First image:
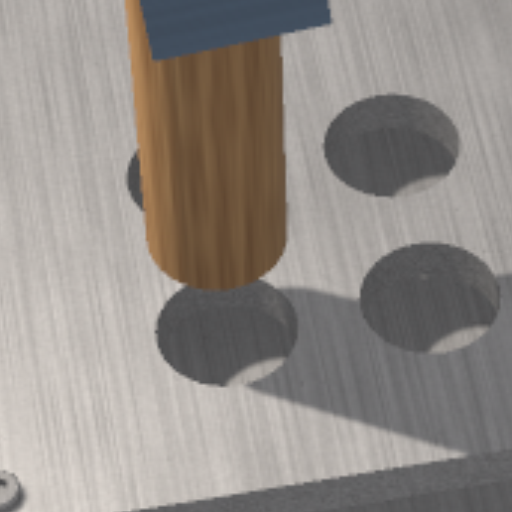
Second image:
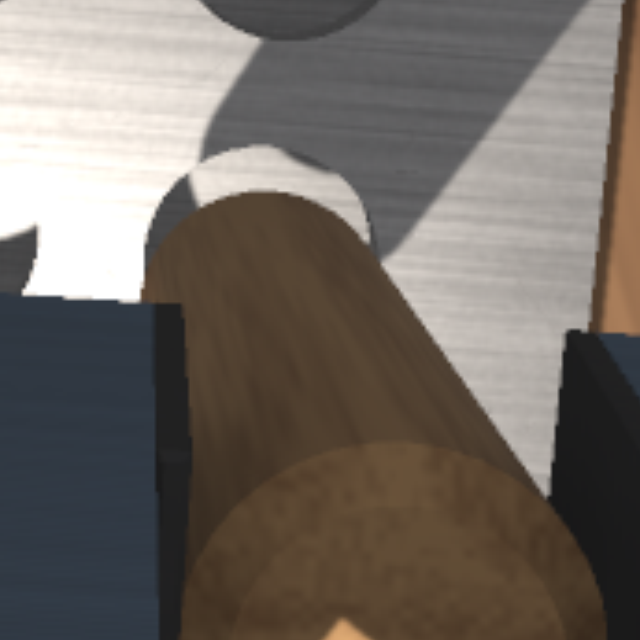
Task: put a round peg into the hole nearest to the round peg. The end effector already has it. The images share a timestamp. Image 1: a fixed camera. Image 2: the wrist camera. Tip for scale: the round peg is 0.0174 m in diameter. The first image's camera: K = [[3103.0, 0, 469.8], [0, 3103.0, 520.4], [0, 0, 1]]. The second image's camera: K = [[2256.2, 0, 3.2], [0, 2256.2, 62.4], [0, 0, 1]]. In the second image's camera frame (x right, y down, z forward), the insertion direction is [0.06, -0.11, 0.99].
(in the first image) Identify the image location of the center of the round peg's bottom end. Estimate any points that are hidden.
(217, 245)

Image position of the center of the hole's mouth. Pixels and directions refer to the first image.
(226, 329)

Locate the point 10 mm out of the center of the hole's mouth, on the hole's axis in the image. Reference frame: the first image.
(222, 280)

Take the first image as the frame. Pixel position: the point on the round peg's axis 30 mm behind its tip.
(207, 81)

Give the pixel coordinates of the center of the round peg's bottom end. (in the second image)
(260, 307)

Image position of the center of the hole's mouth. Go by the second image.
(260, 262)

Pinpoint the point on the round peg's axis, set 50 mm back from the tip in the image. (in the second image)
(338, 513)

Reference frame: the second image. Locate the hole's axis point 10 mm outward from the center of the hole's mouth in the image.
(268, 290)

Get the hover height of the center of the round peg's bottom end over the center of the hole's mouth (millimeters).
15.8 mm

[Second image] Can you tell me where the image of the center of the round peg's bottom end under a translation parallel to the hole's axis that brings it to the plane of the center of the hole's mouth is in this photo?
(249, 262)

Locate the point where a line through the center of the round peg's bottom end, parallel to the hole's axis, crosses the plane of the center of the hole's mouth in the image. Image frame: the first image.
(225, 324)

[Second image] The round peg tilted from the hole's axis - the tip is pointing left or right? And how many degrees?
left, 1°

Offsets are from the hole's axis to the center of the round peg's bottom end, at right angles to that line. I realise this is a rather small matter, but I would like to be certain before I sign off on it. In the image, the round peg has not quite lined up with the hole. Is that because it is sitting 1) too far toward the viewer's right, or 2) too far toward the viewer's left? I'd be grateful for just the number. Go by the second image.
2

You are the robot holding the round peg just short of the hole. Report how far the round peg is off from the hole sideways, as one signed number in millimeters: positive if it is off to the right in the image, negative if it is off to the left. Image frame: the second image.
-0.9 mm

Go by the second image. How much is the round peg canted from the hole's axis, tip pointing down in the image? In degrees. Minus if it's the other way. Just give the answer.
1

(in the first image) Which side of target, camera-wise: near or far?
Far.

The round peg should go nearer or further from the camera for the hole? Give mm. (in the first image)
Nearer, 0.9 mm.
